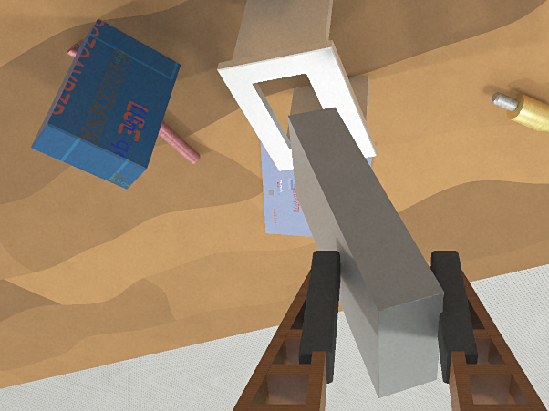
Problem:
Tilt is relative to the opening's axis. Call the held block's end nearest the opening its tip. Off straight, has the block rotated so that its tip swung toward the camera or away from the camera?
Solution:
Away from the camera

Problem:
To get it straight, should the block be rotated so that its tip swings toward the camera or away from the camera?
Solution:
Toward the camera

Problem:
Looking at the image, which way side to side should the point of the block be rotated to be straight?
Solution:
Right

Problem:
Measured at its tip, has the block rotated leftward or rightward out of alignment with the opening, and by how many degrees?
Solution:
Leftward, 18°

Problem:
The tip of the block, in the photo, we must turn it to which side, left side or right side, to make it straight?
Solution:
right

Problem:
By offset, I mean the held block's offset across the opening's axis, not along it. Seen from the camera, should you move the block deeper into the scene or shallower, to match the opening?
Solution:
Deeper

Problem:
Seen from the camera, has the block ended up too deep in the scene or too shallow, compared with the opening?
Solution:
Too shallow

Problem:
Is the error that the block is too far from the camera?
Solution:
No

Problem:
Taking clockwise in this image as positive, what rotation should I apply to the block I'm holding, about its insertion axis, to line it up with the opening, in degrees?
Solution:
-17°

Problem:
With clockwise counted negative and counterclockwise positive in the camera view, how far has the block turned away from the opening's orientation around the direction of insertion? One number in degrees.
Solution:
-17°

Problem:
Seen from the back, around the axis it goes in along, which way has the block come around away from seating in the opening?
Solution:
Clockwise

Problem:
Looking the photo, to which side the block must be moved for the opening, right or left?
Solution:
Left

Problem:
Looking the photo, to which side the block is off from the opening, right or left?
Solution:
Right

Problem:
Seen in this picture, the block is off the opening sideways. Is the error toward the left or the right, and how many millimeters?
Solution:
Toward the right, 7.5 mm
